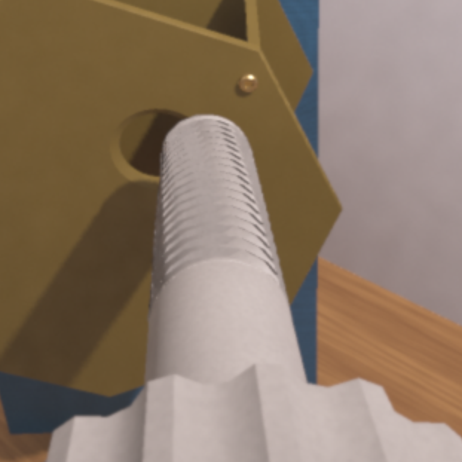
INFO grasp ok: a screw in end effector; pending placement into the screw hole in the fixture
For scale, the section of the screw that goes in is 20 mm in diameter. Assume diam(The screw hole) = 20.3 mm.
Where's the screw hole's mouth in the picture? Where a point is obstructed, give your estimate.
[159, 150]
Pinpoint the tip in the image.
[206, 156]
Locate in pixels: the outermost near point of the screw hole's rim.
[161, 115]
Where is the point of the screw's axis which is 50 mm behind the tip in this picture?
[217, 289]
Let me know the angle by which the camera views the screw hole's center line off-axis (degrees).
37°
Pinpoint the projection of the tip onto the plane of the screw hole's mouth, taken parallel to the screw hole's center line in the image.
[207, 108]
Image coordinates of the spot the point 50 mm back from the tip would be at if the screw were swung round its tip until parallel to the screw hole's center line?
[198, 360]
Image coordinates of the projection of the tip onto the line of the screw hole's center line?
[152, 200]
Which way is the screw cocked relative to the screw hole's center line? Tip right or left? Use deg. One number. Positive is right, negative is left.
-2
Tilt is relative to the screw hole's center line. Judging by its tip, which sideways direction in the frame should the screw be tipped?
Right
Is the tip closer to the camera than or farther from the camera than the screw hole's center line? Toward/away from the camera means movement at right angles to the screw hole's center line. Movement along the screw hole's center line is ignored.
closer
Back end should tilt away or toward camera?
away
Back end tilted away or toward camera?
toward
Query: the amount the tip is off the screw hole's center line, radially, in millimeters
17.0 mm
